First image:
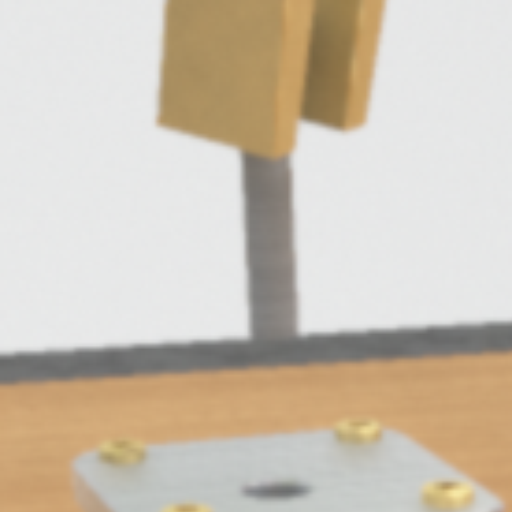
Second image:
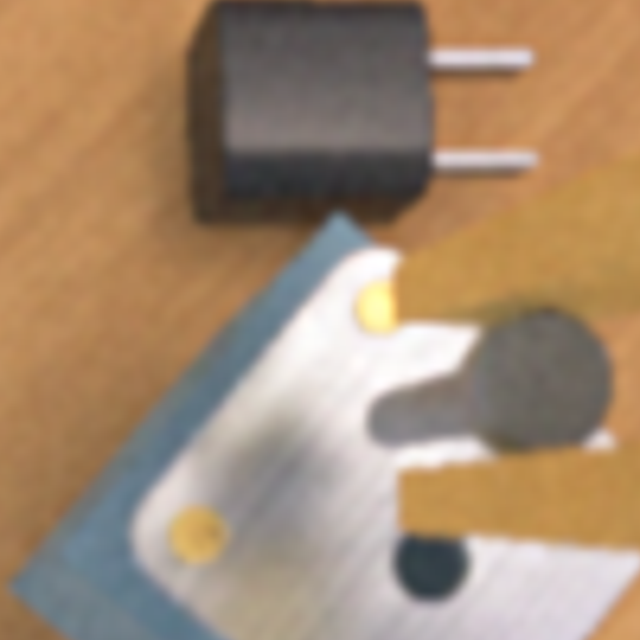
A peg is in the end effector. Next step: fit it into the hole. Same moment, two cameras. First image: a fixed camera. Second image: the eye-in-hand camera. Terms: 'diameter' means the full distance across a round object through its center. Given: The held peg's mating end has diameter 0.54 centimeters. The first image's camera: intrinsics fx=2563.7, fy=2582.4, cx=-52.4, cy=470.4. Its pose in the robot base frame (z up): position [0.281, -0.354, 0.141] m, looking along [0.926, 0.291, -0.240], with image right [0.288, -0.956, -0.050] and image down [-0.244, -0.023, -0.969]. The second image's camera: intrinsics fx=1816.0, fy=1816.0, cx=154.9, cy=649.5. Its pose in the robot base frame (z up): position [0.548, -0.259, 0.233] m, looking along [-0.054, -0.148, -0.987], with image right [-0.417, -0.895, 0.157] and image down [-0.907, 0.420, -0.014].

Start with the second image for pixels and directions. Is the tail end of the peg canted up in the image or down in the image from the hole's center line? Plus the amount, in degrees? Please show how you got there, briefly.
Tip at [395, 419]
30 mm back along its center line: [530, 386]
If it were straight, that would be at [524, 356]
The difference has a component of 30.5 px down in the image
At about 15.05 px/mm, that's 30.5 / 15.05 = 2.0 mm
Its tail end leans asin(2.0 / 30) = 4° that way, so its tip points up in the image
So: down, 4°
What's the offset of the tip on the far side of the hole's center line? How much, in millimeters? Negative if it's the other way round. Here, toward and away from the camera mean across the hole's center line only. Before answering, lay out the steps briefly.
The second image: tip at [395, 419], hole at [432, 562]
The first image: tip at [274, 332], hole at [276, 489]
Let g be the gap along the axis, d the offset away from the second image's camera, and s the offset downward in the second image
s ≈ -12.8 mm
In the second image it looks -0.7 mm out along the axis: 0.31 g + 0.94 d + 0.12 s = -0.7
In the first image it looks 16.6 mm out along the axis: 0.97 g - 0.07 d - 0.24 s = 16.6
Solving: g = 13.7 mm, d = -3.6 mm
So: -3.6
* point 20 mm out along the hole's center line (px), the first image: [272, 297]
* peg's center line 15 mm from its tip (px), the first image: [267, 194]
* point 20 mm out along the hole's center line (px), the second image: [509, 547]
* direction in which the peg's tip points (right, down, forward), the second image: [-0.17, -0.05, 0.98]
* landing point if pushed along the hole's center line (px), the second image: [351, 440]
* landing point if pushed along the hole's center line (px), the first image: [276, 457]
